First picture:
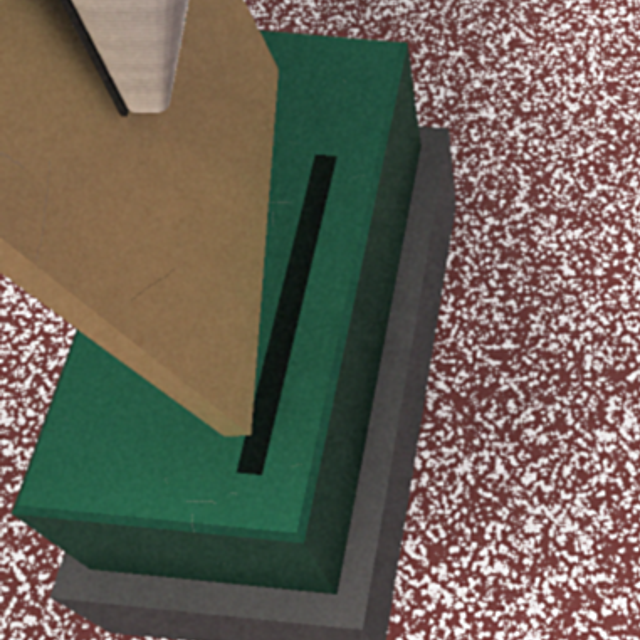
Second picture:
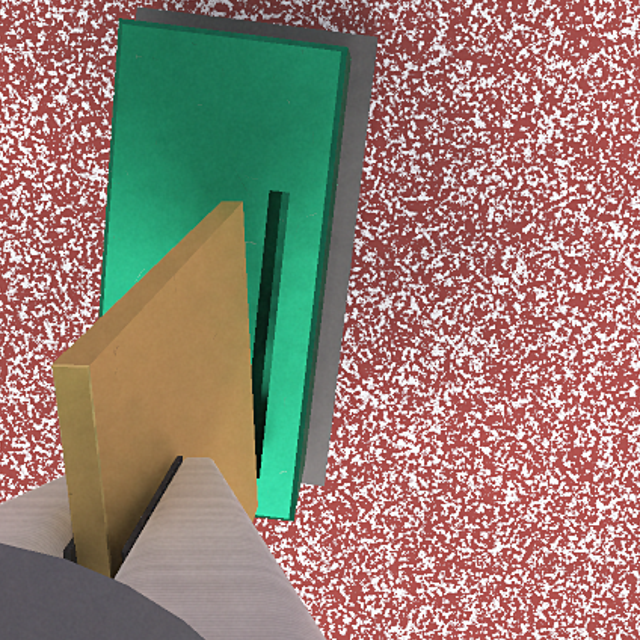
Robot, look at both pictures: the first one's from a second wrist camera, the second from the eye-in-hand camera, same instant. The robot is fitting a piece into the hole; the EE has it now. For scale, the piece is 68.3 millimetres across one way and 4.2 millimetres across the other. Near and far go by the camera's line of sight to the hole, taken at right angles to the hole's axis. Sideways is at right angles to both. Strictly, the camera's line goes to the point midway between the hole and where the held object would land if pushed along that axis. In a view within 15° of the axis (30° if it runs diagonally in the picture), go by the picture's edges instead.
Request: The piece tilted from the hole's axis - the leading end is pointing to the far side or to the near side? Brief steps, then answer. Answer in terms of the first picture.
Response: Leading end at (253, 240)
30 mm back along its center line: (190, 153)
If it were straight, that would be at (207, 130)
The difference has a component of 14.7 px to the near side
At about 5.41 px/mm, that's 14.7 / 5.41 = 2.7 mm
Its rear end leans asin(2.7 / 30) = 5° that way, so its leading end points to the far side
So: far side

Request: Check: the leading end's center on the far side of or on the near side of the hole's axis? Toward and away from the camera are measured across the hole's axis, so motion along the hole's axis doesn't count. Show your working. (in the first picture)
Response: The first picture: leading end at (253, 240), hole at (290, 301)
The second picture: leading end at (241, 362), hole at (264, 338)
Let g be the gap along the axis, d the offset away from the first picture's camera, and s the offset to the right in the first picture
s ≈ -2.1 mm
In the first picture it looks 11.9 mm out along the axis: 0.52 g + 0.86 d + 0.01 s = 11.9
In the second picture it looks 6.4 mm out along the axis: 0.27 g - 0.62 d - 0.74 s = 6.4
Solving: g = 20.8 mm, d = 1.3 mm
So: far side

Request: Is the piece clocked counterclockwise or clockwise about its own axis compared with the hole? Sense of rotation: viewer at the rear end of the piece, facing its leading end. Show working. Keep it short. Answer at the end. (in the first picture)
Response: Across its leading end, its midline runs from (241, 240) to (265, 239)
Matched to the hole, that would run from (241, 239) to (265, 241)
So it's rolled about 7° counterclockwise
So: counterclockwise

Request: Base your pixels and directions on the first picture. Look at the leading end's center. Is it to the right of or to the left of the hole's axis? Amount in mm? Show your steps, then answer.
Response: Leading end at (253, 240), hole at (290, 301)
Gap along the axis ≈ 21.1 mm
Pushed straight in, it lands at (278, 299)
Its miss has a component of 11.2 px left
Scale that way ≈ 5.44 px/mm
Offset = 11.2 / 5.44 = 2.1 mm
So: 2.1 mm left

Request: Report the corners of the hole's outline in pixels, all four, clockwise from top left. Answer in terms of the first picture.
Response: (315, 154), (337, 155), (262, 475), (235, 472)

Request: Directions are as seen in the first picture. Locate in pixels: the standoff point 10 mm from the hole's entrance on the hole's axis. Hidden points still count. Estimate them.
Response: (280, 274)

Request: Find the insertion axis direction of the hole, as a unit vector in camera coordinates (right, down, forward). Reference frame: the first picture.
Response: [-0.02, 0.49, 0.87]

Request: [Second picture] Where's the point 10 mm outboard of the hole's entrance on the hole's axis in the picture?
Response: (259, 349)

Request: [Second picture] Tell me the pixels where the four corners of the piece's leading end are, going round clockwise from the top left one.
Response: (221, 201), (243, 201), (258, 505), (239, 505)

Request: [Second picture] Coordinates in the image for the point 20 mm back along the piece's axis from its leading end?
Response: (218, 404)

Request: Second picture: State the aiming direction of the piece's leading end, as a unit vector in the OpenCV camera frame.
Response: [0.07, -0.31, 0.95]

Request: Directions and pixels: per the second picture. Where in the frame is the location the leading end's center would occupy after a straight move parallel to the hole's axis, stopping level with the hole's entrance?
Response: (254, 337)
